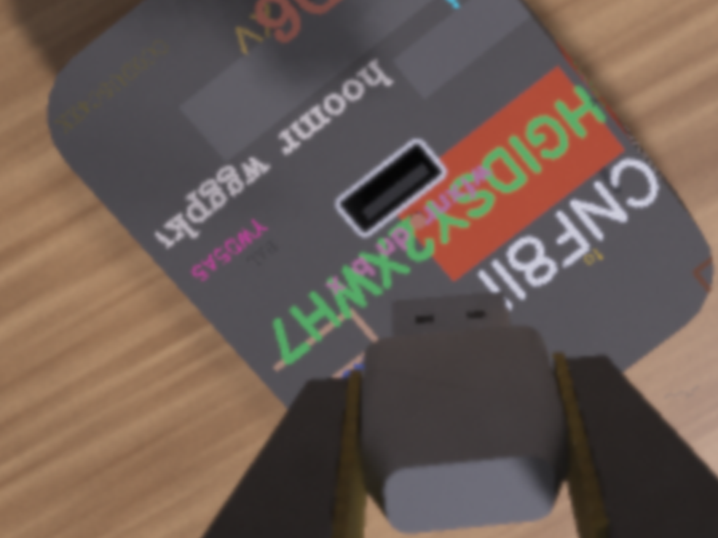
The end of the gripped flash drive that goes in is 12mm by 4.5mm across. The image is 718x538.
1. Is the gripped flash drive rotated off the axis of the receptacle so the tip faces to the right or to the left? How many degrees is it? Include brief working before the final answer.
Tip at [449, 314]
30 mm back along its center line: [466, 458]
If it were straight, that would be at [455, 444]
The difference has a component of 11.7 px to the right
At about 11.74 px/mm, that's 11.7 / 11.74 = 1.0 mm
Its rear end leans asin(1.0 / 30) = 2° that way, so its tip points to the left
Answer: Left, 2°

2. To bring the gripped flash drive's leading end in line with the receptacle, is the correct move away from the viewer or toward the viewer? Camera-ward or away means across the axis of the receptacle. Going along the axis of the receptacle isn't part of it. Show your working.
Tip at [449, 314], receptacle at [390, 188]
Gap along the axis ≈ 27.3 mm
Pushed straight in, it lands at [445, 234]
Its miss has a component of 45.6 px away from the viewer
Scale that way ≈ 7.71 px/mm
Offset = 45.6 / 7.71 = 5.9 mm
Answer: Toward

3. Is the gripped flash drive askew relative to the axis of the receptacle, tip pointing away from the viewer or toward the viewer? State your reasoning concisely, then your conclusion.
If it were straight, the gripped flash drive would be seen about 21° from end-on
It's seen about 24° from end-on
Its rear end leans 24 - 21 = 3° away from the viewer, so its tip points toward the viewer
Answer: Toward

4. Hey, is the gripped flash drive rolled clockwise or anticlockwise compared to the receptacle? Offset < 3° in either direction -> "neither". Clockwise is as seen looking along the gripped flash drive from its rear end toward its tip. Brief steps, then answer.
Across its tip, its midline runs from [392, 319] to [505, 309]
Matched to the receptacle, that would run from [404, 348] to [493, 280]
So it's rolled about 35° clockwise
Answer: Clockwise

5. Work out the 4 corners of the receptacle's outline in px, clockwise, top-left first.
[337, 203], [417, 141], [443, 172], [364, 234]

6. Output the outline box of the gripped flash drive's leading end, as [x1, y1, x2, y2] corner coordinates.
[390, 289, 506, 339]

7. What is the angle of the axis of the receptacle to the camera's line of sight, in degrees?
16°

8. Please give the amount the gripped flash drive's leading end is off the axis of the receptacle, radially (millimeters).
9.1 mm

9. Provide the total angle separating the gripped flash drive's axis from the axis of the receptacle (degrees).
3°
